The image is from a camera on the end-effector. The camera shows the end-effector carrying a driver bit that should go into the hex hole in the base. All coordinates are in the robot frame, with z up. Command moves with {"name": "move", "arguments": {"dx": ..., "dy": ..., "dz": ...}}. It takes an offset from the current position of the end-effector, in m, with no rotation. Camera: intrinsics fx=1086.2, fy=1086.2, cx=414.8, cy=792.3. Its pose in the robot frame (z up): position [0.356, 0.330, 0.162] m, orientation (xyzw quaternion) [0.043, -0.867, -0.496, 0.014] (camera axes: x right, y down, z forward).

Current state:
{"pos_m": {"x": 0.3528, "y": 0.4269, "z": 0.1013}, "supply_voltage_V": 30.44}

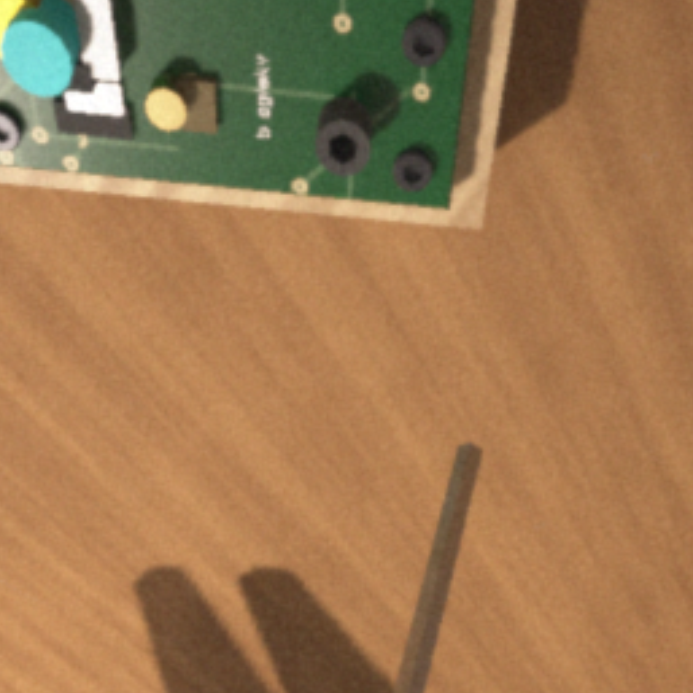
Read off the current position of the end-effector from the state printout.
{"x": 0.3528, "y": 0.4269, "z": 0.1013}
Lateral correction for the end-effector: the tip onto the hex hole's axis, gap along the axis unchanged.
{"name": "move", "arguments": {"dx": 0.0184, "dy": -0.0216, "dz": 0.0000}}
